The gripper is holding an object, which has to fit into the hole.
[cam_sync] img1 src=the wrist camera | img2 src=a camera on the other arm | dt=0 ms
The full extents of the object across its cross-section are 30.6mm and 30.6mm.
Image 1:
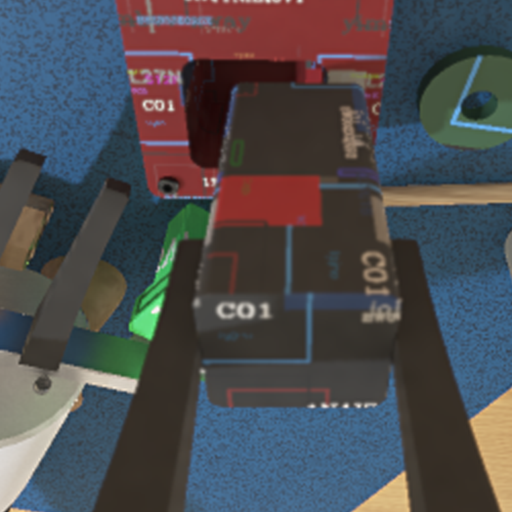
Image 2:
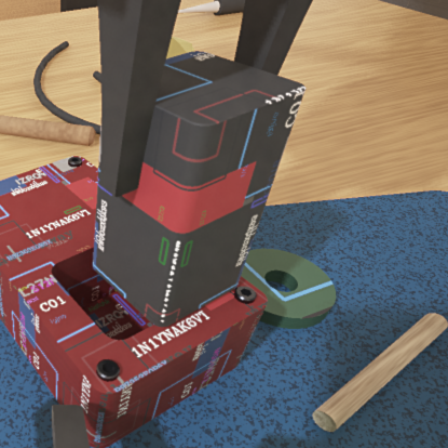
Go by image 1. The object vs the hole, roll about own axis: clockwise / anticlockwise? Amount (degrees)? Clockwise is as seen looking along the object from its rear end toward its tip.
1° anticlockwise
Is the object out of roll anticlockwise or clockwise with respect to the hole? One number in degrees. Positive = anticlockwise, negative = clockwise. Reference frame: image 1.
1
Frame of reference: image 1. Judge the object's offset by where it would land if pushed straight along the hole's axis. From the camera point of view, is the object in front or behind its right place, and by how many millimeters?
Behind, 3.9 mm
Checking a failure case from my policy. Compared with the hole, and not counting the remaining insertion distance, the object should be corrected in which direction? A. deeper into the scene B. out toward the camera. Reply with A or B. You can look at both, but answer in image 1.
B
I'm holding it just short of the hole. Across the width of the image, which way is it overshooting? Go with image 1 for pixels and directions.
To the right.
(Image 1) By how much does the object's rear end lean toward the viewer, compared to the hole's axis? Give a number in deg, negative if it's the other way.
2
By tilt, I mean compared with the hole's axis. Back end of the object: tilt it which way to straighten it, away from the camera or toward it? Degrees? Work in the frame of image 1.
Away from the camera, 2°
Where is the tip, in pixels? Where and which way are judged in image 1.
x=298, y=134
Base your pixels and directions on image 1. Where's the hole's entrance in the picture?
x=255, y=118
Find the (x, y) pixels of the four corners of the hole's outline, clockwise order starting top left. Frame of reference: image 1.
x=178, y=58, x=329, y=60, x=322, y=170, x=191, y=168
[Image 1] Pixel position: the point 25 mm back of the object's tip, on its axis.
x=298, y=211
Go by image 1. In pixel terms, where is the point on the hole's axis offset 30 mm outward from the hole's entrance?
x=245, y=215
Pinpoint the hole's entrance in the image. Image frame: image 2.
x=124, y=280
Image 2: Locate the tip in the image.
x=162, y=274
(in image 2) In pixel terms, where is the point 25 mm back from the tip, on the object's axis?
x=176, y=203
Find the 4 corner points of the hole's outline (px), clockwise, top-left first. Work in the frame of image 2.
x=45, y=267, x=133, y=230, x=210, y=294, x=114, y=345
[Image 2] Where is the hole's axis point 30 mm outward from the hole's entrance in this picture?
x=138, y=194
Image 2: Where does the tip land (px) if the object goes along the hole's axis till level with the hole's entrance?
x=162, y=276
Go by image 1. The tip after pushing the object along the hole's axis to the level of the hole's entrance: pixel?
x=298, y=132
